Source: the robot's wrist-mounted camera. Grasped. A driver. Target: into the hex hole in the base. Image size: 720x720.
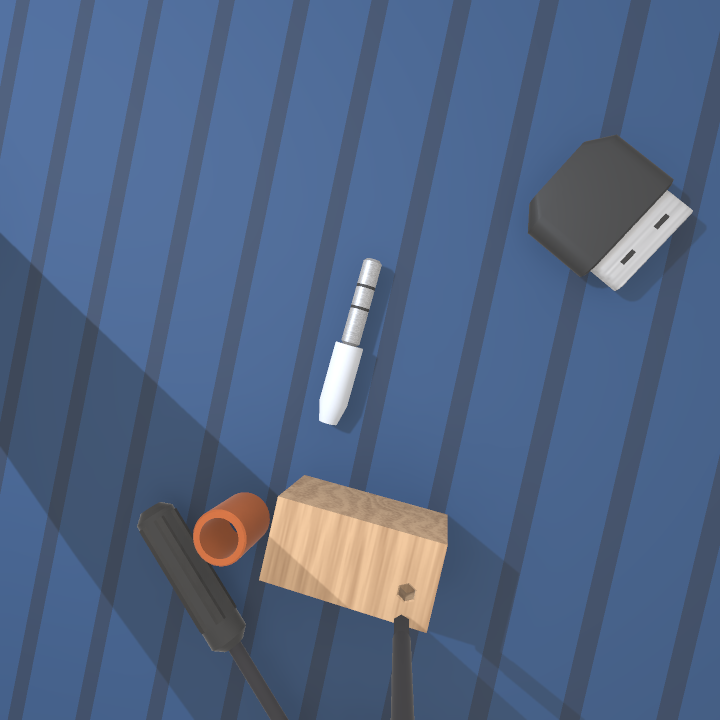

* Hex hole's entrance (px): [406, 593]
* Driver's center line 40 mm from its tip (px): [402, 711]
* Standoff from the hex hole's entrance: 0.0016 m
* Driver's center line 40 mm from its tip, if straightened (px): [385, 716]
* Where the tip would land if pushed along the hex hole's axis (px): [401, 619]
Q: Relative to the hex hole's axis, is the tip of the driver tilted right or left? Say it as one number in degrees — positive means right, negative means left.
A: -5
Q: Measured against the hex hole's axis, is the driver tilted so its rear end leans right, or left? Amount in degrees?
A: Right, 5 degrees
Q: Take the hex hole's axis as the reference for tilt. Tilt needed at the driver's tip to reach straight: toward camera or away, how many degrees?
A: Toward, 3°
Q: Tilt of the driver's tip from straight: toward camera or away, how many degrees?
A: Away, 3°
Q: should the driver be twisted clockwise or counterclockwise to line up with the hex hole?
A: clockwise
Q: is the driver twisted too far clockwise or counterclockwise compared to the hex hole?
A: counterclockwise
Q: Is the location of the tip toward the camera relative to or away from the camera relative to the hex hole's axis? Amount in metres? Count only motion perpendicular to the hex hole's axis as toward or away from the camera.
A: Away, 0.0079 m
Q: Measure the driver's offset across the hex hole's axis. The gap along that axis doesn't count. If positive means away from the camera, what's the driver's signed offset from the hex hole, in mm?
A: +7.9 mm
